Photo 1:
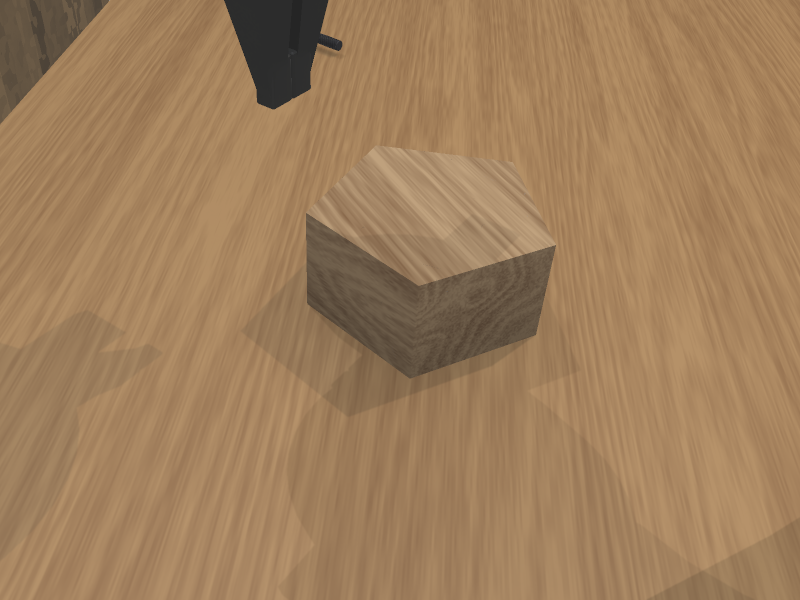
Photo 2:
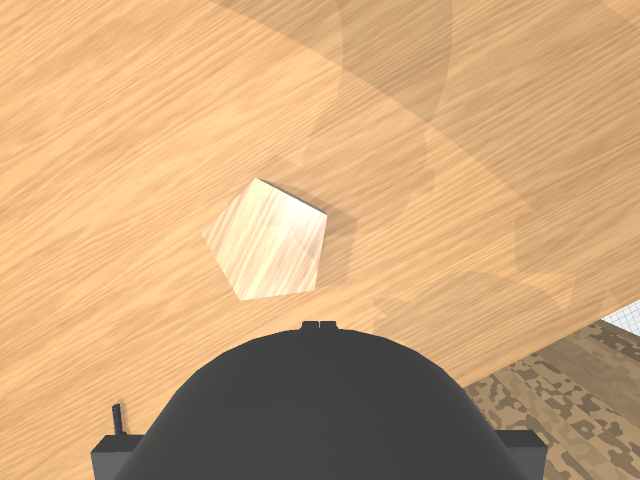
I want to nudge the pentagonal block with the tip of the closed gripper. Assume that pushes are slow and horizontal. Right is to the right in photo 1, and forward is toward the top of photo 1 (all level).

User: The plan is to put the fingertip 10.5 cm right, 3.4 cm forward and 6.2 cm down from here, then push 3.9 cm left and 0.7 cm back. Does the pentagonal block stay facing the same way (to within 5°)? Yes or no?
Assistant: No
